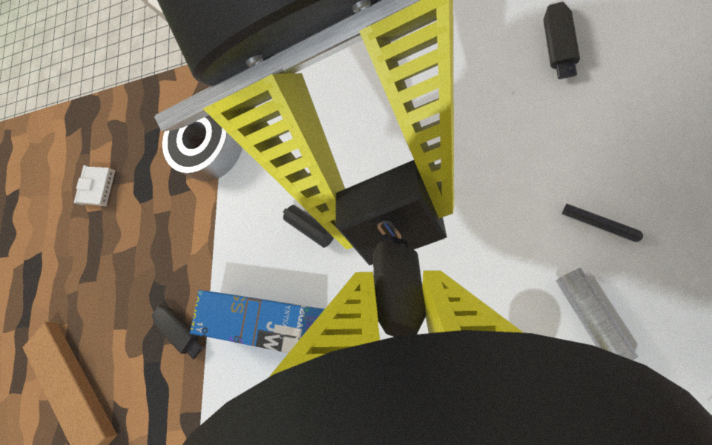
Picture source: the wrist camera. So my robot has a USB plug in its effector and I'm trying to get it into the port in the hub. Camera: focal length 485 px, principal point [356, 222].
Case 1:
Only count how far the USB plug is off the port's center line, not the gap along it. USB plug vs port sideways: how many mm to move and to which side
1 mm, left
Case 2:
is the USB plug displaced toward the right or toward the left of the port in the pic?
toward the right
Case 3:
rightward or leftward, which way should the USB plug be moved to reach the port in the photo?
leftward
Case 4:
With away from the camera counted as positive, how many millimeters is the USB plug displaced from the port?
1 mm
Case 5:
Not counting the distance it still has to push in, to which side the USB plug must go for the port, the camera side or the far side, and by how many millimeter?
To the camera side, 1 mm.
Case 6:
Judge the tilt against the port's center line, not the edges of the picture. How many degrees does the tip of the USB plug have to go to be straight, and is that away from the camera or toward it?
15°, toward the camera
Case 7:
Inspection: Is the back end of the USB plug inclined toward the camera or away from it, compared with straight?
The back end is inclined 15° toward the camera.
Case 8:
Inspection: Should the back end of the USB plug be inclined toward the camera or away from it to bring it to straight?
The back end should be inclined 15° away from the camera.
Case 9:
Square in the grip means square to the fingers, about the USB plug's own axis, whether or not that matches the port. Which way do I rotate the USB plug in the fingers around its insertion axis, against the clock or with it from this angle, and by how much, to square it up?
Against the clock, 22°
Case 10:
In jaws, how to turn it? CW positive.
-22°
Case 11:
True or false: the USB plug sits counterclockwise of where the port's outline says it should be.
True.
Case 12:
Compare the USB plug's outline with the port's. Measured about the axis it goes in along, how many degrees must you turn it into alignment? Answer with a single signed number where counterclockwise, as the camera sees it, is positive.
-41 degrees
